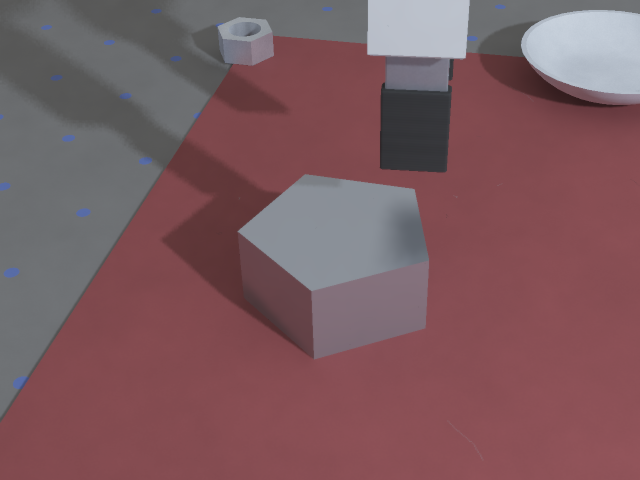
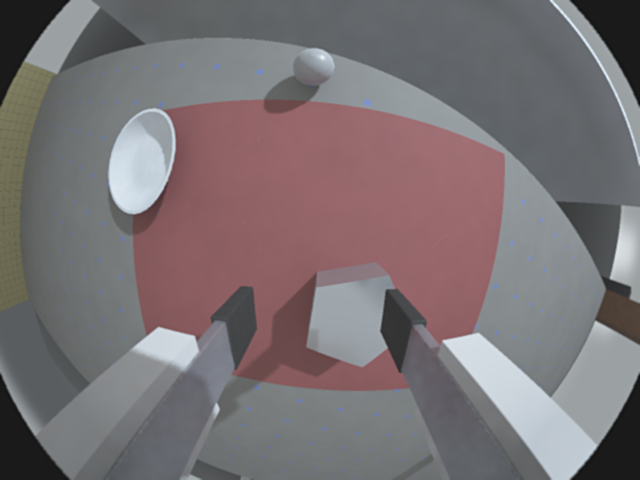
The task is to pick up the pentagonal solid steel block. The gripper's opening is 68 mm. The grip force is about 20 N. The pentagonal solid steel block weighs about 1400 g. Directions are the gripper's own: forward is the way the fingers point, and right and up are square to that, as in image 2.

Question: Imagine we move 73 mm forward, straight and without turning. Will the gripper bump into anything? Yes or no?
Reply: Yes

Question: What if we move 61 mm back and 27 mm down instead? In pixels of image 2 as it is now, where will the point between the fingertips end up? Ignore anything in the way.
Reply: (316, 446)

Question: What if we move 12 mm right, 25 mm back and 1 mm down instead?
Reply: (347, 340)

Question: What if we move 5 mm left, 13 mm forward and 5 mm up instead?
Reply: (310, 293)

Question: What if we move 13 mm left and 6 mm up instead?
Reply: (294, 301)

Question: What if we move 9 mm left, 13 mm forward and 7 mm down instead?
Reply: (304, 313)

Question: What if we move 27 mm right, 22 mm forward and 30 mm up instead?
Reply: (365, 248)

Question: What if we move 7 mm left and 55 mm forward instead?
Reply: (310, 278)
